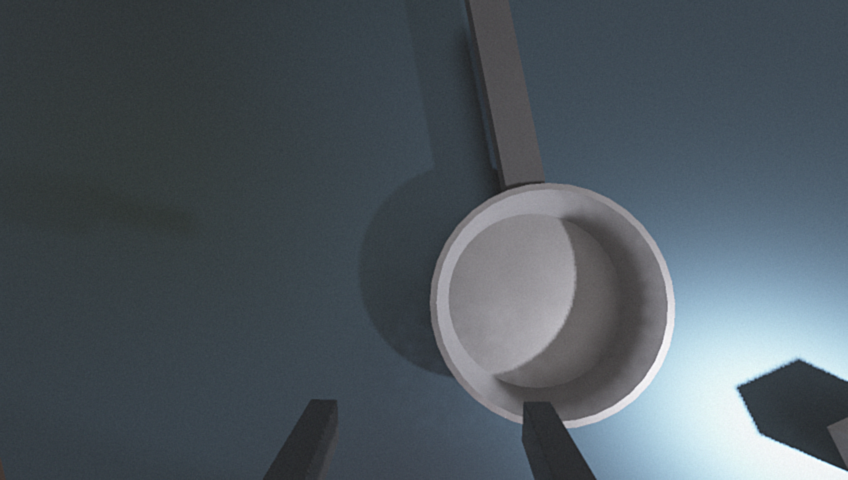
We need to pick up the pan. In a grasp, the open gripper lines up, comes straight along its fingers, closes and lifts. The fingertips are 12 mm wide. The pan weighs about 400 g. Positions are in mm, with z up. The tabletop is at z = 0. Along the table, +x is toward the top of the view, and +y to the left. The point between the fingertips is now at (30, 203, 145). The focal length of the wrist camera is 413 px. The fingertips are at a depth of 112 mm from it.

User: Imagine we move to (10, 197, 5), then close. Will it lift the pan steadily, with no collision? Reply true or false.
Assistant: false

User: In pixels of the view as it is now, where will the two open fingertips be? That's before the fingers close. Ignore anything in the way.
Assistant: (399, 374) and (481, 375)

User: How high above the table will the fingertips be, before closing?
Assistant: 5 mm

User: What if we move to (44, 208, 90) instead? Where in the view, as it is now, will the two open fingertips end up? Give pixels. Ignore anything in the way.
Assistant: (357, 337) and (480, 338)

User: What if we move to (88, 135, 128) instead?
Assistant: (562, 218) and (718, 218)

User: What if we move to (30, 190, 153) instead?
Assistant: (380, 430) and (578, 432)

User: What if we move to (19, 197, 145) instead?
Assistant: (358, 460) and (544, 462)

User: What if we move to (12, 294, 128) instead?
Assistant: (61, 456) and (219, 458)

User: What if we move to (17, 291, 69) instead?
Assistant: (183, 391) and (292, 392)

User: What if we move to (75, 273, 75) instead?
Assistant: (220, 262) and (330, 263)

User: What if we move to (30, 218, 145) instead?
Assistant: (283, 419) and (466, 421)
